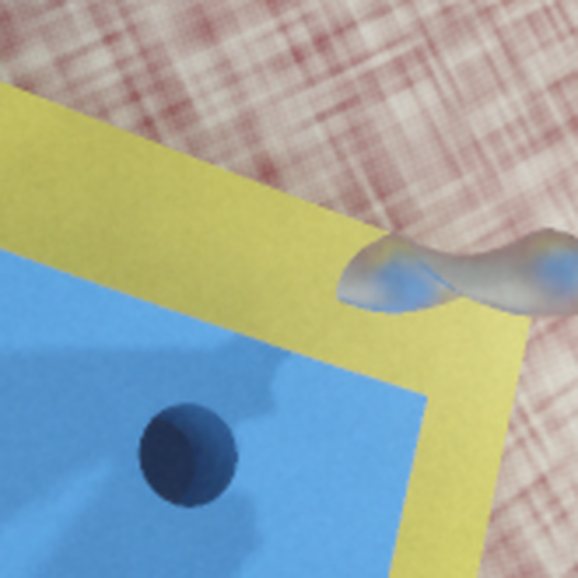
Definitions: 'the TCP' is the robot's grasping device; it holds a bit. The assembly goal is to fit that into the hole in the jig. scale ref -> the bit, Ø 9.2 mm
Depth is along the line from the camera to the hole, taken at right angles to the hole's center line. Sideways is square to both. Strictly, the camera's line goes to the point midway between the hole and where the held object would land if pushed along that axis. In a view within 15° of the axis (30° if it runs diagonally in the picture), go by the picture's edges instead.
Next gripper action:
Swing the bit's tail end 16.1 deg toward the top of the picture and 16.8 deg nearer to the camera, pivoting on its leading end. Move the bit 11 mm toward the bottom of the picture and 26 mm nearer to the camera. Then push it straight in.

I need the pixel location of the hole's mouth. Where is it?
[188, 455]

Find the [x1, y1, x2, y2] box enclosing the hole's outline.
[139, 403, 237, 506]

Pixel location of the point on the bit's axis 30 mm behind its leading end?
[554, 272]

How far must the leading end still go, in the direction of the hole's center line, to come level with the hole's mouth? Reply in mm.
Can't tell exactly when looking along the axis: roughly 3 to 18 mm. A look from the side would settle it.

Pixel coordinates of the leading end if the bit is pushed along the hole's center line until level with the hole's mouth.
[345, 280]

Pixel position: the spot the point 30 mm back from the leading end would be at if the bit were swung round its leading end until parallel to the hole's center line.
[465, 216]
